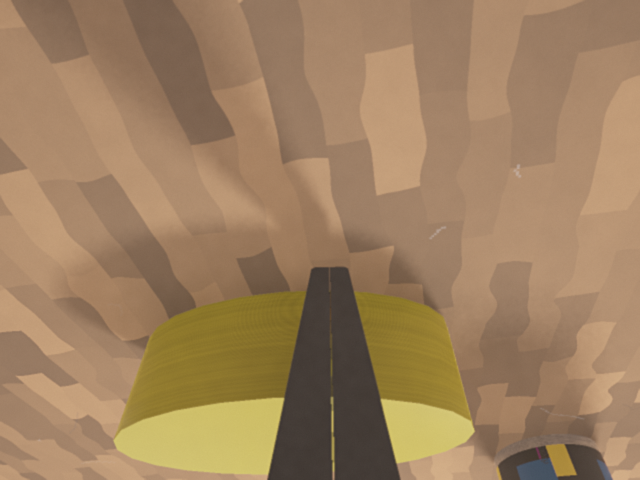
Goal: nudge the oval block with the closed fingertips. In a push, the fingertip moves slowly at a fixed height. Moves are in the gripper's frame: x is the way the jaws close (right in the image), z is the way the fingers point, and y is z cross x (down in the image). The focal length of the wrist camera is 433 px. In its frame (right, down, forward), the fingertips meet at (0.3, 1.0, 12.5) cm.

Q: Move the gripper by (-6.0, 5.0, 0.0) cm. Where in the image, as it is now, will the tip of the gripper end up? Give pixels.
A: (167, 370)

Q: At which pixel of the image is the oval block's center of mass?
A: (292, 385)

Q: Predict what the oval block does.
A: It slides, and turns counterclockwise by about 20° (seen from above).
